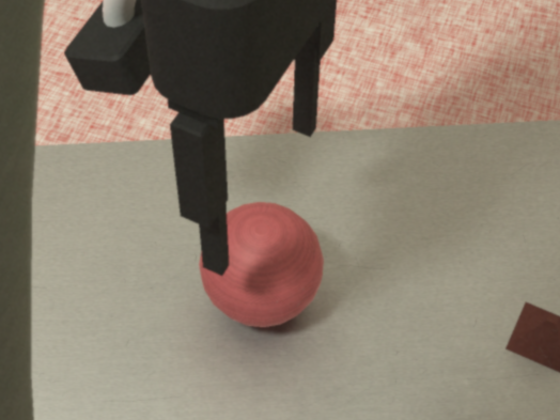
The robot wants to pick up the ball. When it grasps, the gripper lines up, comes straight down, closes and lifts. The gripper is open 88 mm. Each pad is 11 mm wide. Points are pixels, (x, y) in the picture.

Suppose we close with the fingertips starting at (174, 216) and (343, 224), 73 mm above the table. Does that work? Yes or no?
No
